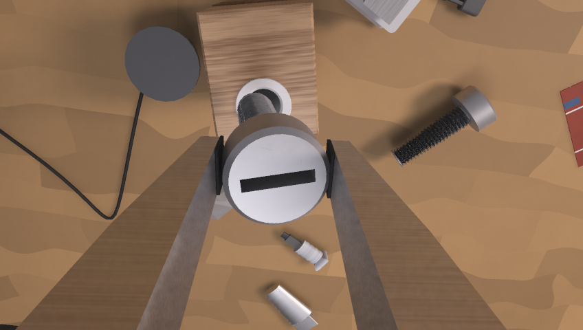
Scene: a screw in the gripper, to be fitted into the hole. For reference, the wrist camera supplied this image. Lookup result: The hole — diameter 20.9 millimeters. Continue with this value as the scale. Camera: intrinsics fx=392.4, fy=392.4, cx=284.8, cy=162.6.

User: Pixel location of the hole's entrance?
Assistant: (263, 106)
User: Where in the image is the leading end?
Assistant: (255, 109)
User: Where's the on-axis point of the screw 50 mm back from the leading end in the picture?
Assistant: (265, 142)
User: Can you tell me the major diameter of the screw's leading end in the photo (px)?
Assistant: 33 px
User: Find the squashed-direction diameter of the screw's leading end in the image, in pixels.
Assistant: 32 px
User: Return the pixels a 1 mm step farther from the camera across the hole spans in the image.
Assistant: 1.6
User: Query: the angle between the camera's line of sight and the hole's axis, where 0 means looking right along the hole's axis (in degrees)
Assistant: 16 degrees
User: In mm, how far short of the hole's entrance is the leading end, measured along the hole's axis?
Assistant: 23.9 mm
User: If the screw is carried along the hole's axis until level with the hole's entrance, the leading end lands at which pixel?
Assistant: (257, 98)
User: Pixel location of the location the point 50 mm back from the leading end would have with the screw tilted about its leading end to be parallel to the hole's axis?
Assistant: (248, 143)
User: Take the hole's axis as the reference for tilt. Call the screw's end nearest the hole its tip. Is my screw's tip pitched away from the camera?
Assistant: Yes.
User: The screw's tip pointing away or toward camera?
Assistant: away
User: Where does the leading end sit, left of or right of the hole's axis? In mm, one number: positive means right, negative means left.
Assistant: -4.4
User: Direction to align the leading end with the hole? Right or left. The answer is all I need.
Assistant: Right
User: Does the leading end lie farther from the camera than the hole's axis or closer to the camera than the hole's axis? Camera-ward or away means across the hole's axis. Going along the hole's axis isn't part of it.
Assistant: Closer
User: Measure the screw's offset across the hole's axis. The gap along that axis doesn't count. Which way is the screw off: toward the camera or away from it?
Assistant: Toward the camera, 4.2 mm.
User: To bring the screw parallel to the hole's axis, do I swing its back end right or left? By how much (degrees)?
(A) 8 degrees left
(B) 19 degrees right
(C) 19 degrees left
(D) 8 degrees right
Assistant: A
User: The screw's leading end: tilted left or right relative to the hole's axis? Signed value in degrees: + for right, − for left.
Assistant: -8
